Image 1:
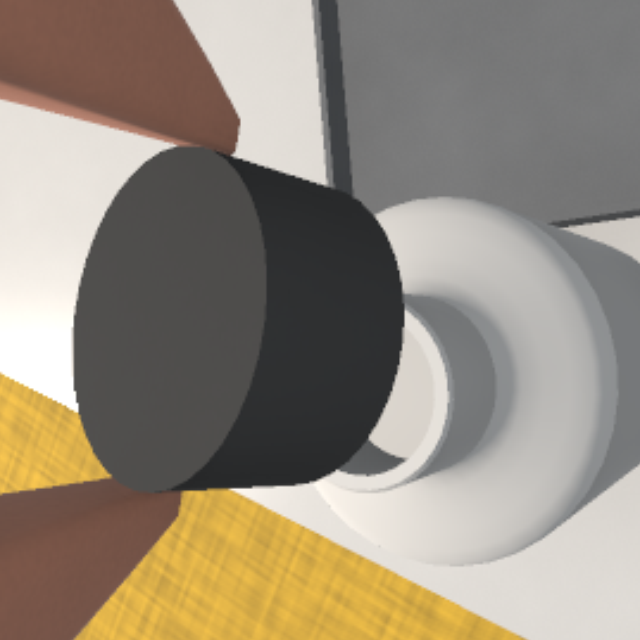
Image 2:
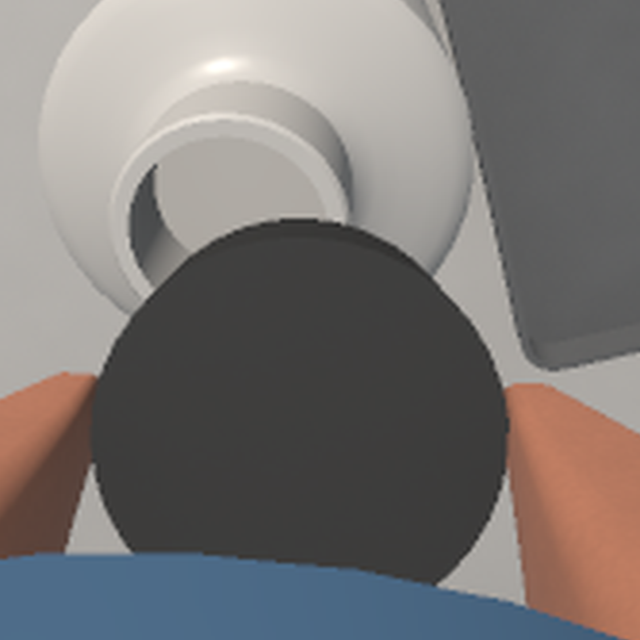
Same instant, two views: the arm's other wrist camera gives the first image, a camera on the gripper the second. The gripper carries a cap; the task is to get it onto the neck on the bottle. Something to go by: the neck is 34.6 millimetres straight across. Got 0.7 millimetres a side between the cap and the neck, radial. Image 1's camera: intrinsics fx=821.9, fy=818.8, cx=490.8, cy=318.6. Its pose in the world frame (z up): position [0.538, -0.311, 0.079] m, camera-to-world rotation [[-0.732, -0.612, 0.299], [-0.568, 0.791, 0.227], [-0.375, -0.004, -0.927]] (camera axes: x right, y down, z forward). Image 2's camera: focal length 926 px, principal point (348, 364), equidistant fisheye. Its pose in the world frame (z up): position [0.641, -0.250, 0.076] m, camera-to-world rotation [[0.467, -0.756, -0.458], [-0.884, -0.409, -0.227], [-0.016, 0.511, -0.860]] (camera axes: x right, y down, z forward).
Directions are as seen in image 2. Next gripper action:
Tilt the cap's tail end 17° further from the camera, pivoting on its leading end. Shift the cap 13.1 mm to the left and 3.8 mm nearer to the camera. Then push it straight on.
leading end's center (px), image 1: (297, 333)
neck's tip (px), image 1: (359, 392)
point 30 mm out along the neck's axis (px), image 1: (244, 410)
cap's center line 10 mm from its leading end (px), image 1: (232, 325)
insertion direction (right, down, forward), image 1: [0.38, 0.00, 0.93]
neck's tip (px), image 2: (227, 233)
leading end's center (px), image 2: (299, 392)
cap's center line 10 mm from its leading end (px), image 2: (299, 418)
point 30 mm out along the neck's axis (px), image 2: (191, 338)
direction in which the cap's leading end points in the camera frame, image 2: [-0.05, -0.24, 0.97]
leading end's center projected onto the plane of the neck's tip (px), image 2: (312, 277)
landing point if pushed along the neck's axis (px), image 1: (405, 331)
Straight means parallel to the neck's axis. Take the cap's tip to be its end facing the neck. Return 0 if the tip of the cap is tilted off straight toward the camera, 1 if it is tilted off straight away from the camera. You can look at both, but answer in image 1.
0
